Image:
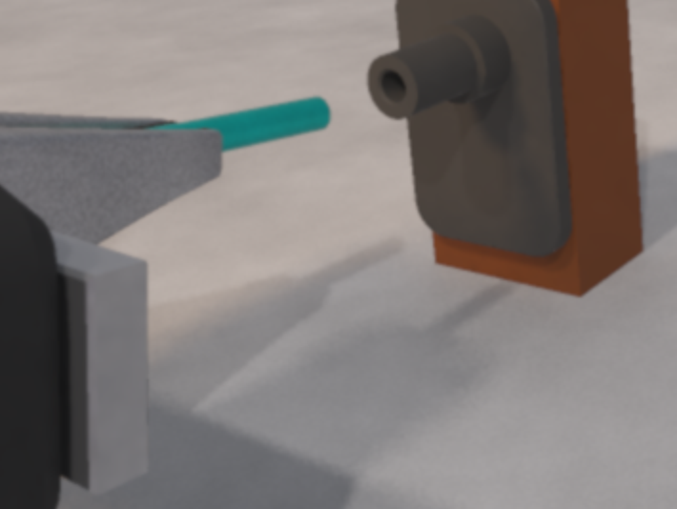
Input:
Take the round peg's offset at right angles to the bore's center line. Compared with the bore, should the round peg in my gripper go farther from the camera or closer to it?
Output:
It should go farther from the camera.
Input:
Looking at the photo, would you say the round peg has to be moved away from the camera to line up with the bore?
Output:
Yes
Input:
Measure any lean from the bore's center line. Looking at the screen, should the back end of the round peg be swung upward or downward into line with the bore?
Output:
downward
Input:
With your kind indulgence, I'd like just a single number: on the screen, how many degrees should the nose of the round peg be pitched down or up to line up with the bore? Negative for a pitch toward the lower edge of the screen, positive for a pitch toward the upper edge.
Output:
+7°
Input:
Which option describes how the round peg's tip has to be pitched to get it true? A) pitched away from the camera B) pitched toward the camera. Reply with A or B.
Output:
B
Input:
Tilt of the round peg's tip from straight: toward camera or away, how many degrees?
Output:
Away, 3°
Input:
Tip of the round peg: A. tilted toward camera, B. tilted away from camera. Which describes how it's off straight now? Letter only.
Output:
B
